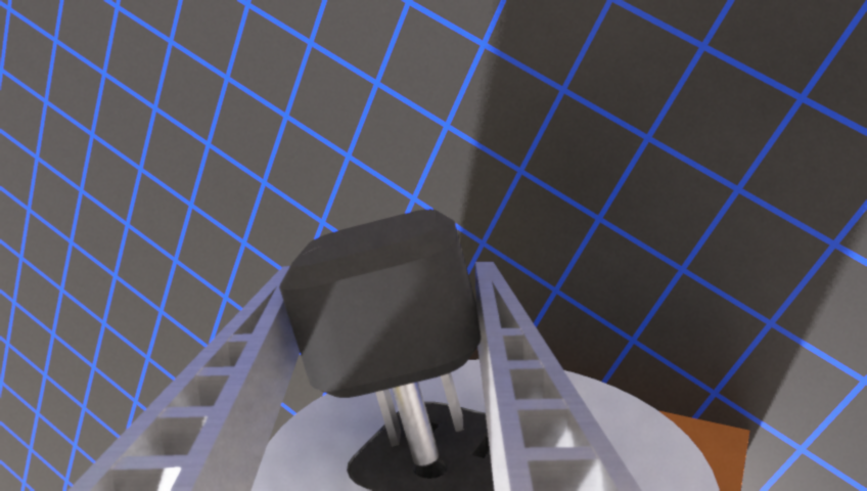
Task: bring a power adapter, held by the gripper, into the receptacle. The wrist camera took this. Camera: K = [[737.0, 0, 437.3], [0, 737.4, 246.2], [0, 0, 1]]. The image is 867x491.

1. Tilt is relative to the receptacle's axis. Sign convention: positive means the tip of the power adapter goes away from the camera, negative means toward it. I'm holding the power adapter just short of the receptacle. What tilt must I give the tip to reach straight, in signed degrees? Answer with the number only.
6.2

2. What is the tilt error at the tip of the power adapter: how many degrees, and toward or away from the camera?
6.2° toward the camera

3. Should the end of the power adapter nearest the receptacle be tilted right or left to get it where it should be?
left

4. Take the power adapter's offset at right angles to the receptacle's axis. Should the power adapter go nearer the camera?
No

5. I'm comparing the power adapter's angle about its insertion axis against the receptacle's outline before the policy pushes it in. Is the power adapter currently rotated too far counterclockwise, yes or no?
Yes.

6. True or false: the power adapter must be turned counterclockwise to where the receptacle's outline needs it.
False

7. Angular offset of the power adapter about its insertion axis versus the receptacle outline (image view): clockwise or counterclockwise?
counterclockwise

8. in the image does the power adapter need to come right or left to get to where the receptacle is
right

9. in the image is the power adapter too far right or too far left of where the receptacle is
too far left
